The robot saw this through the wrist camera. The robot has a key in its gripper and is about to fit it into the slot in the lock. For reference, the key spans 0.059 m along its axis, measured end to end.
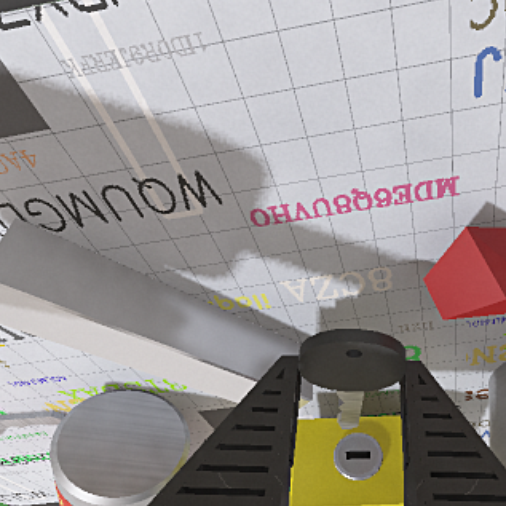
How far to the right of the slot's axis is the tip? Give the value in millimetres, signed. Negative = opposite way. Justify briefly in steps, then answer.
Tip at (345,425), slot at (358,455)
Gap along the axis ≈ 11.0 mm
Pushed straight in, it lands at (346,439)
Its miss has a component of 11.2 px to the left
Scale that way ≈ 2.83 px/mm
Offset = 11.2 / 2.83 = 4.0 mm
Answer: -4.0
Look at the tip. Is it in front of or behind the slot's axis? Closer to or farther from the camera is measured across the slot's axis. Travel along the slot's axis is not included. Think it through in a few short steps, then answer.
Tip at (345,425), slot at (358,455)
Gap along the axis ≈ 11.0 mm
Pushed straight in, it lands at (346,439)
Its miss has a component of 15.8 px away from the viewer
Scale that way ≈ 2.65 px/mm
Offset = 15.8 / 2.65 = 6.0 mm
Answer: behind
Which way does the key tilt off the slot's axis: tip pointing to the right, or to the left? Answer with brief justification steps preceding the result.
Tip at (345,425)
50 mm back along its center line: (353,354)
If it were straight, that would be at (340,334)
The difference has a component of 12.4 px to the right
At about 3.97 px/mm, that's 12.4 / 3.97 = 3.1 mm
Its tail end leans asin(3.1 / 50) = 4° that way, so its tip points to the left
Answer: left
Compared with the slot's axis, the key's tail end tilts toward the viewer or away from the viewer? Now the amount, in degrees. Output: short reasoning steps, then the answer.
If it were straight, the key would be seen about 27° from end-on
It's seen about 20° from end-on
Its tail end leans 27 - 20 = 7° toward the viewer, so its tip points away from the viewer
Answer: toward, 7°
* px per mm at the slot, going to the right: 2.9
